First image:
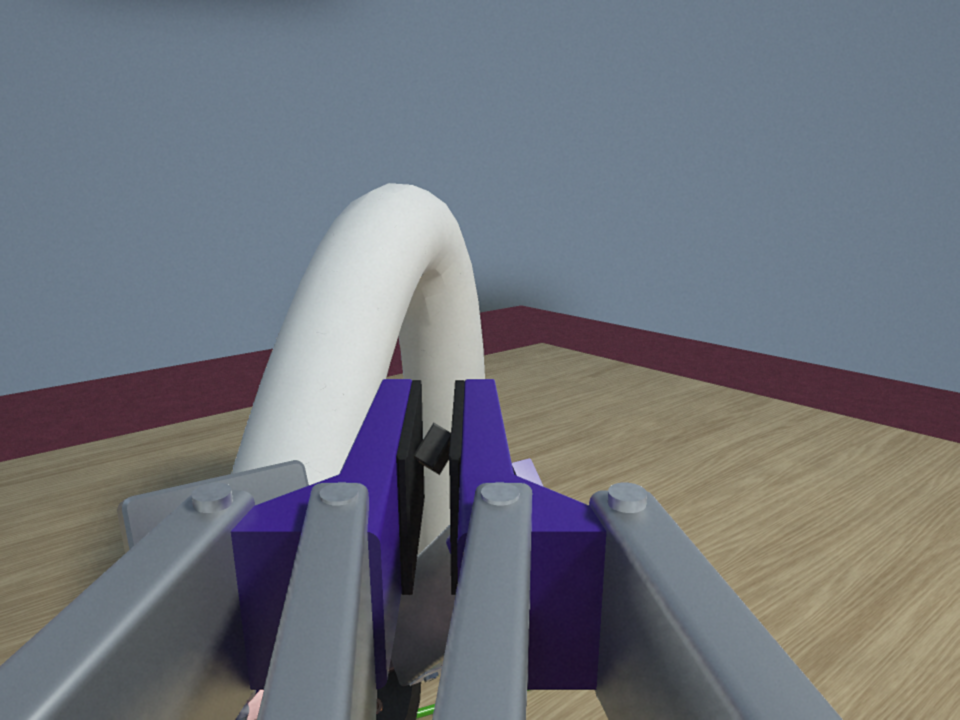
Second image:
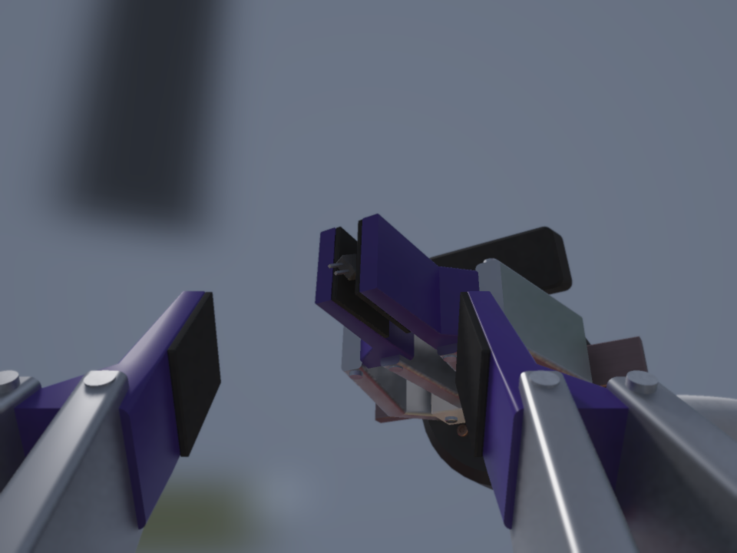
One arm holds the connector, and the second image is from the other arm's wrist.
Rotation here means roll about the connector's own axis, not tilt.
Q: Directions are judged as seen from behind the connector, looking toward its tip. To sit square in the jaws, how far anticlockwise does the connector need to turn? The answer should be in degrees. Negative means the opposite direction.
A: 30.7

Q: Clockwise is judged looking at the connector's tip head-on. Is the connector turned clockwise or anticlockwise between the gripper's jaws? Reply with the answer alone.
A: Anticlockwise
